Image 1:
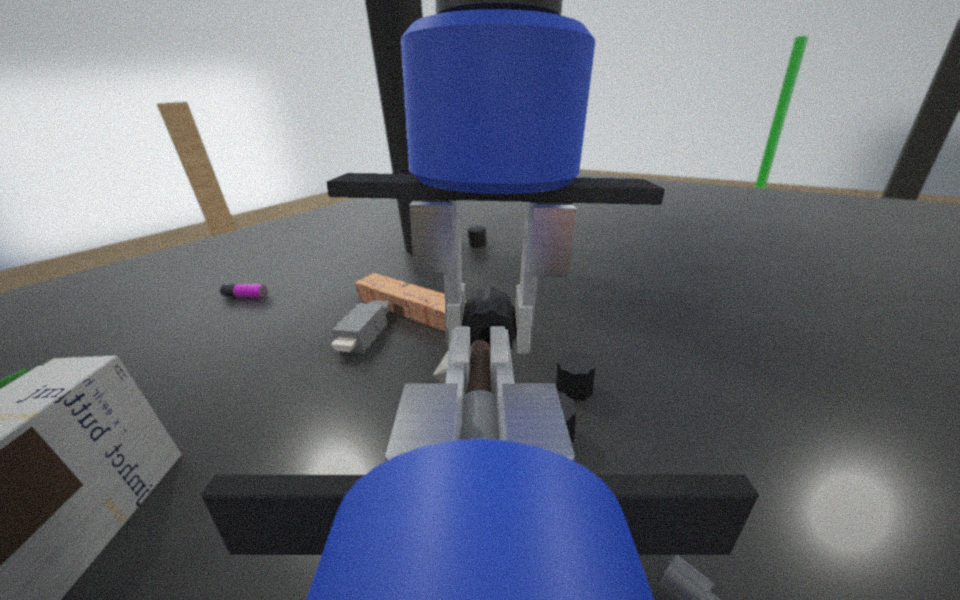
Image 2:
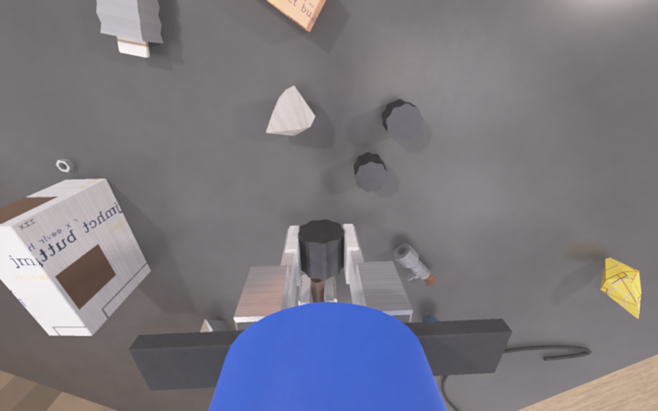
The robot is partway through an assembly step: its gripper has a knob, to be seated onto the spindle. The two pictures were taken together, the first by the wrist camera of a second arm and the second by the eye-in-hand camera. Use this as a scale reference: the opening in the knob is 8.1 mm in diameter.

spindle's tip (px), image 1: x=479, y=348
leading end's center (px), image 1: x=488, y=334
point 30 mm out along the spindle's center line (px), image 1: x=479, y=313
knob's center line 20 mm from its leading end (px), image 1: x=489, y=312
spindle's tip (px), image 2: x=317, y=278
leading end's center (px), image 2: x=322, y=265
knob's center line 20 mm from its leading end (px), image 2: x=321, y=235
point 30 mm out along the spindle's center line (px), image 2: x=312, y=235
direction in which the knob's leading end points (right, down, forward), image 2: [0.01, 0.90, 0.44]
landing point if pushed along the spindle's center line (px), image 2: x=323, y=278
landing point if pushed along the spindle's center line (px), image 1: x=489, y=346

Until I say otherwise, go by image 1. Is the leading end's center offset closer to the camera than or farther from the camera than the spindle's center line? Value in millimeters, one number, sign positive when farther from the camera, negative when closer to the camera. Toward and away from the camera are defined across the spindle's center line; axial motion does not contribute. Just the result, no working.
-0.5

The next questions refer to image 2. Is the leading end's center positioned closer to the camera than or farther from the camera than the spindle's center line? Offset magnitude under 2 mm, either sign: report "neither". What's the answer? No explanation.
neither

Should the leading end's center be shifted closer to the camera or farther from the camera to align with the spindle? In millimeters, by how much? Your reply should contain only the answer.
farther, 0.8 mm
